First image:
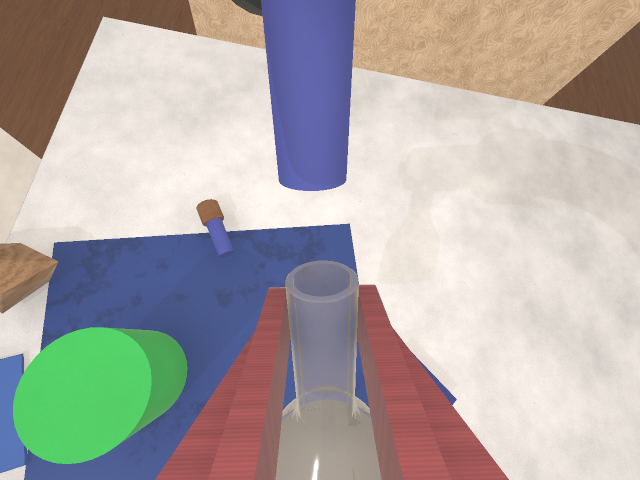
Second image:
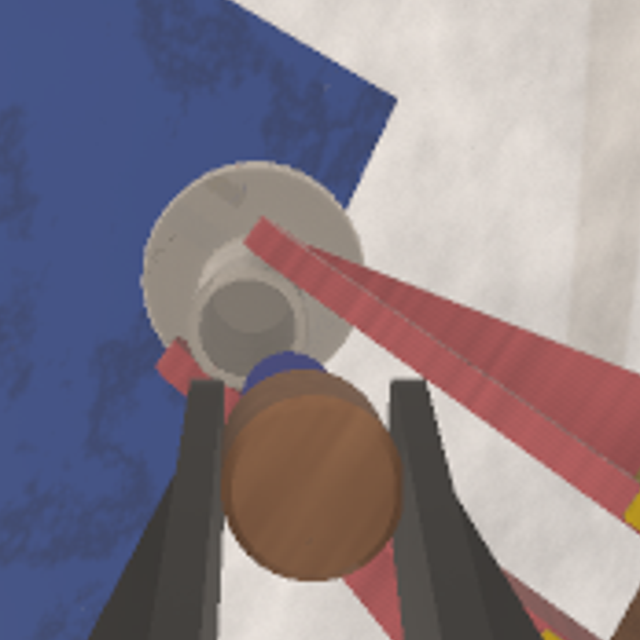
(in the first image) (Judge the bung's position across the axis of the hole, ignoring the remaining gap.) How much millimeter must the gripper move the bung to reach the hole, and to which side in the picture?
1 mm to the right
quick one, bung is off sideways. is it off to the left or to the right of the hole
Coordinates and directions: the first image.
to the left
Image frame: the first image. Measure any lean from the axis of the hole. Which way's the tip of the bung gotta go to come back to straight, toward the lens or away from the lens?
Toward
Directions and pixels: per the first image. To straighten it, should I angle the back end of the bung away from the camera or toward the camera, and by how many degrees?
Away from the camera, 2 degrees
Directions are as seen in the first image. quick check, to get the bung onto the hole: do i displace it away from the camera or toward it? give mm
away from the camera, 8 mm
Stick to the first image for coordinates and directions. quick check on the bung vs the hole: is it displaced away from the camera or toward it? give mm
toward the camera, 8 mm
